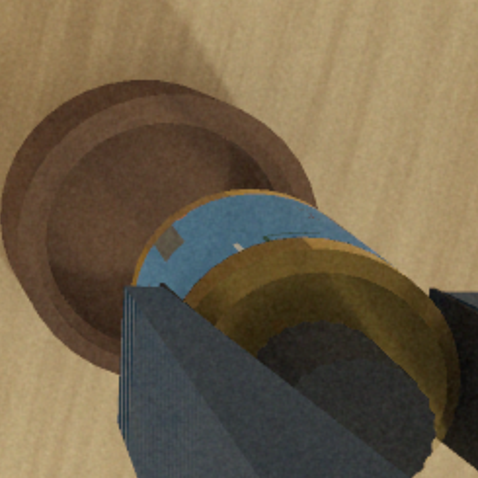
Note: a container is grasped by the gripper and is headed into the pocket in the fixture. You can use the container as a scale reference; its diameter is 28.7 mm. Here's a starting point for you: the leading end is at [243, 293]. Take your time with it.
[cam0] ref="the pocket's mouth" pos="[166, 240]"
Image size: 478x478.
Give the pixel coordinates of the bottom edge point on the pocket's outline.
[160, 351]
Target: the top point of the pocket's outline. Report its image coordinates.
[173, 125]
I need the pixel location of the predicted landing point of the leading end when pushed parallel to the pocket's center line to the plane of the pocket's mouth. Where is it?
[167, 229]
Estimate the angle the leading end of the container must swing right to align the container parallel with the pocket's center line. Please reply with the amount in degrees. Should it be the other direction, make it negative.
-5.6
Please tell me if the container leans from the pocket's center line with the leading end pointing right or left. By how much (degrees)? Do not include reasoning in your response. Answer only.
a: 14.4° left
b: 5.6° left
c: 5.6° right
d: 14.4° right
c
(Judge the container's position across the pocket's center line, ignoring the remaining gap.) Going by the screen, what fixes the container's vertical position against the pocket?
Bring it lower
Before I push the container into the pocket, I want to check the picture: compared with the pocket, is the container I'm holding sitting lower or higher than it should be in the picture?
higher
